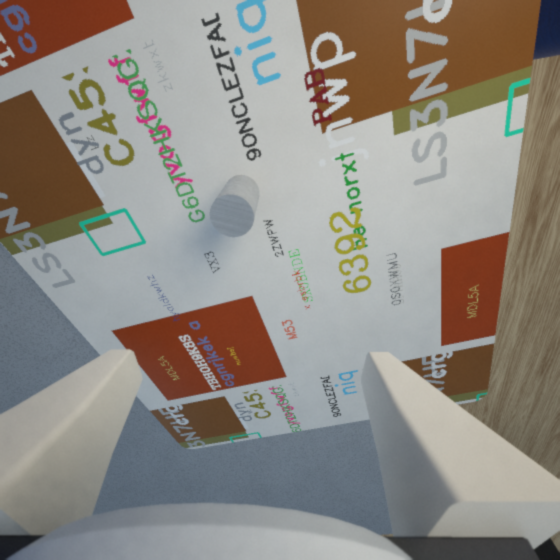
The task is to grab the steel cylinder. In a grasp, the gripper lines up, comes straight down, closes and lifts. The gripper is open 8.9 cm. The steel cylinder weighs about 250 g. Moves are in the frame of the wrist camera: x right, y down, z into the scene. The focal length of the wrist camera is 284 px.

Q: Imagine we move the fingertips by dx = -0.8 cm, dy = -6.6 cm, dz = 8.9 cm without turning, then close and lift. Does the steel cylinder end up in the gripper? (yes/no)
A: no

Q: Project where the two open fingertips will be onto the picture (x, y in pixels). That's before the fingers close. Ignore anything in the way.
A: [190, 234] and [316, 235]

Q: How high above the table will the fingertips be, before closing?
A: 3.5 cm

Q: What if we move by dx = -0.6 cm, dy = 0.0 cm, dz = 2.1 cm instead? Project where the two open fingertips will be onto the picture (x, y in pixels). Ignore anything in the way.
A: [146, 351] and [336, 352]

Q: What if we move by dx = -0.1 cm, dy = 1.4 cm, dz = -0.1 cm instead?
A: [133, 400] and [360, 401]

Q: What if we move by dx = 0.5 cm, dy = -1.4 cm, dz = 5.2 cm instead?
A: [191, 312] and [345, 314]
